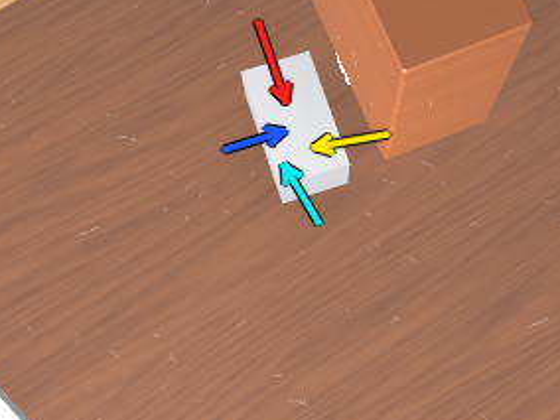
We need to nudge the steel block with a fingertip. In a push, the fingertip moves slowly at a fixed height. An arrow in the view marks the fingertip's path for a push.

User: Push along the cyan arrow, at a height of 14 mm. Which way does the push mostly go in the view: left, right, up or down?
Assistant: up

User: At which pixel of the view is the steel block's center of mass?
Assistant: (295, 128)

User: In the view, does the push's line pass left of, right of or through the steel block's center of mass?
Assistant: Left of it

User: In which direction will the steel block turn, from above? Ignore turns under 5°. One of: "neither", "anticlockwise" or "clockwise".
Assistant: clockwise
